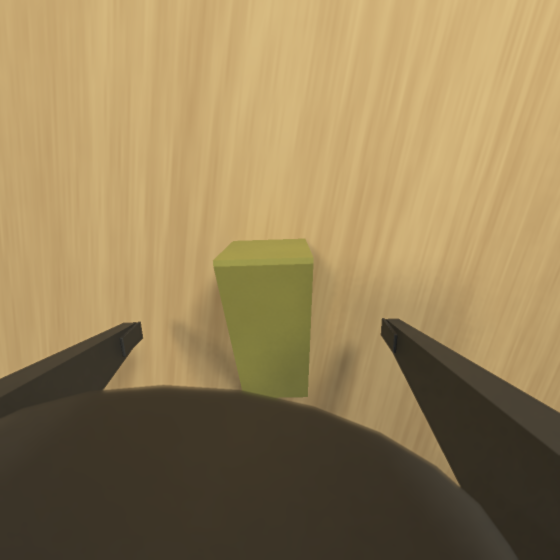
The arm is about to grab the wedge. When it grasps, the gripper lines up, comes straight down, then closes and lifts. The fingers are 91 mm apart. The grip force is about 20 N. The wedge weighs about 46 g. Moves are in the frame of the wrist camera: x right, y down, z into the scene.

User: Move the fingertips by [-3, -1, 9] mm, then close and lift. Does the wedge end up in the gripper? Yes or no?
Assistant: Yes

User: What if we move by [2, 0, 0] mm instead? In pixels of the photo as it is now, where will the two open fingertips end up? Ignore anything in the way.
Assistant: [147, 329] and [386, 326]

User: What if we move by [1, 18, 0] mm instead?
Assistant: [145, 375] and [384, 373]

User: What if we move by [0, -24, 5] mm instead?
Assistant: [148, 268] and [376, 264]

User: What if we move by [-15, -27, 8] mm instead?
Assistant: [113, 261] and [337, 257]

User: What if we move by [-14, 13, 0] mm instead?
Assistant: [104, 363] and [342, 360]

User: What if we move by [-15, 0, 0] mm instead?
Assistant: [102, 329] and [340, 326]

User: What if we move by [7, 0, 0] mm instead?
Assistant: [160, 329] and [399, 326]
